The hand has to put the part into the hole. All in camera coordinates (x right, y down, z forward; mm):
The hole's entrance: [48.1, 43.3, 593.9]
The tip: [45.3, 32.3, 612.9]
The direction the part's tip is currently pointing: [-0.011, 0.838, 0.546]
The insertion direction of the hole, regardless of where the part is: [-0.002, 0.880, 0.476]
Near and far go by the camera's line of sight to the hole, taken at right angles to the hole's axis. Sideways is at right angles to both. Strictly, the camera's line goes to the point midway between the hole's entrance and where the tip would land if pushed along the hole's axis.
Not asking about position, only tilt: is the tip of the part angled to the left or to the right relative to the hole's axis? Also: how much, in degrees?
1° left
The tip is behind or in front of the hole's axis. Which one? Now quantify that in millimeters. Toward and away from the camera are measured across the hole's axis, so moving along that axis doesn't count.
21.5 mm behind
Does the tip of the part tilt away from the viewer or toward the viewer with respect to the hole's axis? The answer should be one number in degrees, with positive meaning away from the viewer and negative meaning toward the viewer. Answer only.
5
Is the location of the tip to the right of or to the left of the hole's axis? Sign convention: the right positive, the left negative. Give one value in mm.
-4.8
